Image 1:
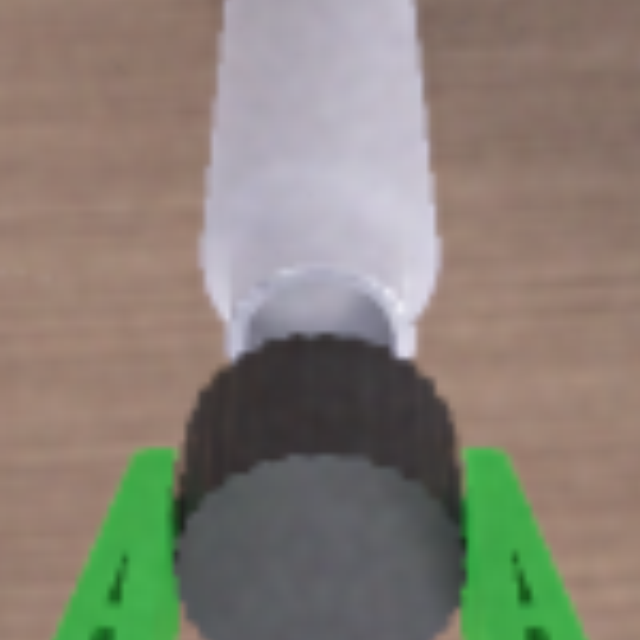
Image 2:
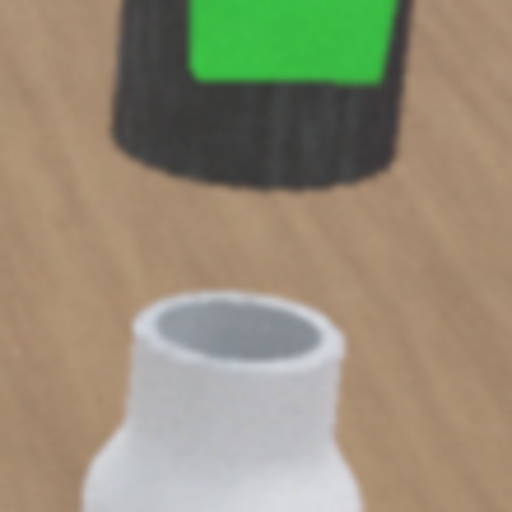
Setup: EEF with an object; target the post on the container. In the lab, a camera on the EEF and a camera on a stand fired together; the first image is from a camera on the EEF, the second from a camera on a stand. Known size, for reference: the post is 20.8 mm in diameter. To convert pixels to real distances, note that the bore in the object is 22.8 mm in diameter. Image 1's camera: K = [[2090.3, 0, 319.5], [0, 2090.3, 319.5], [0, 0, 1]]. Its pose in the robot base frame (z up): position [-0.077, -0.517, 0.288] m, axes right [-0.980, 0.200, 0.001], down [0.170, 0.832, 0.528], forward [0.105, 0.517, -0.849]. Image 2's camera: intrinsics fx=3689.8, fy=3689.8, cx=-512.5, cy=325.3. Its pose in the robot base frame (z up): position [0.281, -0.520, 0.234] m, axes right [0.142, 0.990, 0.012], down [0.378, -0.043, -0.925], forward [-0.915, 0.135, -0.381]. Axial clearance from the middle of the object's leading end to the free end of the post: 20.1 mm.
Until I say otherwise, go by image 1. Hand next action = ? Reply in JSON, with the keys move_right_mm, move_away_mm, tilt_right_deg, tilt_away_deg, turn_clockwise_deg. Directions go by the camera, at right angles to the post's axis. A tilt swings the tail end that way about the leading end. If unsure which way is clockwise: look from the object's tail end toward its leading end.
{"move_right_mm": 0.0, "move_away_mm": 0.4, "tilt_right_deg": 0, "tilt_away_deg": 0, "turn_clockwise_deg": 0}
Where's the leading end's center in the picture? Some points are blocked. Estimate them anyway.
(320, 447)
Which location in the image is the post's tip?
(320, 345)
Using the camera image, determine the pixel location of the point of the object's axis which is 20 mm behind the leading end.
(320, 568)
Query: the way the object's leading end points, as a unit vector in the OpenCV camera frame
[0.00, -0.53, 0.85]
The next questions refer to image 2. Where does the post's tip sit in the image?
(238, 330)
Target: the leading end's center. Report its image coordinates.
(252, 143)
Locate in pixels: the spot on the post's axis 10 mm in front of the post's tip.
(247, 238)
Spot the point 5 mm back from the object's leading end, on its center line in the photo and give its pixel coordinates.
(257, 95)
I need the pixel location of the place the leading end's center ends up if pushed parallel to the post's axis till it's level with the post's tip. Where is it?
(234, 329)
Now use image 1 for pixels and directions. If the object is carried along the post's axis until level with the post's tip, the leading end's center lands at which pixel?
(320, 342)
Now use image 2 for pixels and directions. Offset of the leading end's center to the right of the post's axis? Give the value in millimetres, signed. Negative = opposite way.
-0.4
